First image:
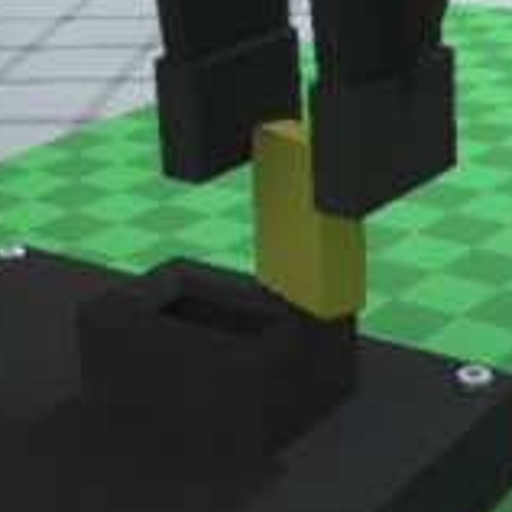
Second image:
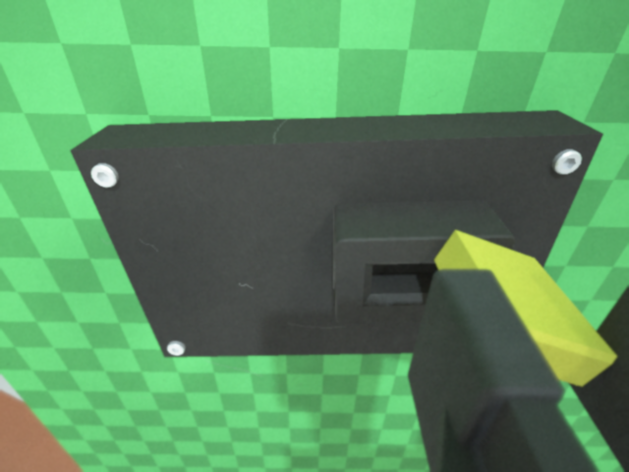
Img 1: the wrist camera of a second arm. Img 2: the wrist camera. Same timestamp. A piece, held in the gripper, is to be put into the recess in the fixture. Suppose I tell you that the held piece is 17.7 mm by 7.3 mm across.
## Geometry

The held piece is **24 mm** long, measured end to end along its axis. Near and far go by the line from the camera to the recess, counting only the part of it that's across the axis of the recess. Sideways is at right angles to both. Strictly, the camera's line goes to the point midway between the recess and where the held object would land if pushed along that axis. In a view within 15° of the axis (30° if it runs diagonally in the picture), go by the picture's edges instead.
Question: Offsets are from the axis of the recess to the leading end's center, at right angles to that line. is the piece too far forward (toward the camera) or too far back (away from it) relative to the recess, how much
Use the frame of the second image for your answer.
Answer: too far forward, 1 mm
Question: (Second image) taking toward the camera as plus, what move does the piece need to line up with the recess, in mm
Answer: -1 mm
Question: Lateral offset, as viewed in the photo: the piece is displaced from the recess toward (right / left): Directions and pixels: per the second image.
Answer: Right
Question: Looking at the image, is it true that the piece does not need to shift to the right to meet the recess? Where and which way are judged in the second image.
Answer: Yes
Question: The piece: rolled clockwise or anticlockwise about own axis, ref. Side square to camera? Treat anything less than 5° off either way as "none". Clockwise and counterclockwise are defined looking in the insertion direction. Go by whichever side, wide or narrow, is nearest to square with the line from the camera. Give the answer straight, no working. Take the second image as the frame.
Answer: Anticlockwise
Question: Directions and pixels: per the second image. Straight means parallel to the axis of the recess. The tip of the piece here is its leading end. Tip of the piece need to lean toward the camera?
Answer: Yes
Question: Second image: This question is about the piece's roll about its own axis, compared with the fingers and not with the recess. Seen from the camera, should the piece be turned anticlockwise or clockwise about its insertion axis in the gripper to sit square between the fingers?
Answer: Anticlockwise
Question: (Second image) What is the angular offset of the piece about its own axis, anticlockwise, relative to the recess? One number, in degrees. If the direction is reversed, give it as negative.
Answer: -22.6
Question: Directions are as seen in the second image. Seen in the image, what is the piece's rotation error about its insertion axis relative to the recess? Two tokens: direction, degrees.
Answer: clockwise 22.6
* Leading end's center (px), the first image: (310, 299)
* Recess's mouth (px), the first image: (214, 305)
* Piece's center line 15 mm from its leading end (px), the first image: (307, 199)
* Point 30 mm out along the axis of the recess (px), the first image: (200, 105)
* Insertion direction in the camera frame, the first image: [0.06, 0.95, 0.31]
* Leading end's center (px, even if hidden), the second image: (482, 256)
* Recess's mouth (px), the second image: (418, 284)
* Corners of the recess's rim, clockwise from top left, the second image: (374, 270), (467, 268), (459, 298), (371, 300)
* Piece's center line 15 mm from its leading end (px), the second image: (518, 311)
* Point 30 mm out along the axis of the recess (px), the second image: (467, 432)
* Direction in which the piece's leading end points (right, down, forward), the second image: [0.02, -0.54, 0.84]
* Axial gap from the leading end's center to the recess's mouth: 0 mm
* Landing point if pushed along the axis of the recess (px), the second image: (481, 254)
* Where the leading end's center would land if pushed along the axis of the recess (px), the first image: (310, 301)
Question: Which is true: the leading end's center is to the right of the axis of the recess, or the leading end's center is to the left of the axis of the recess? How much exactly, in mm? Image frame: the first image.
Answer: 14 mm right
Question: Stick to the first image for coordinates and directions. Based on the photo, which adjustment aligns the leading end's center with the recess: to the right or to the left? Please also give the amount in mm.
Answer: 14 mm left
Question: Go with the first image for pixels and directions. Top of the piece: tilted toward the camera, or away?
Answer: Away
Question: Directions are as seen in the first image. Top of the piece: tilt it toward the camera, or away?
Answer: Toward
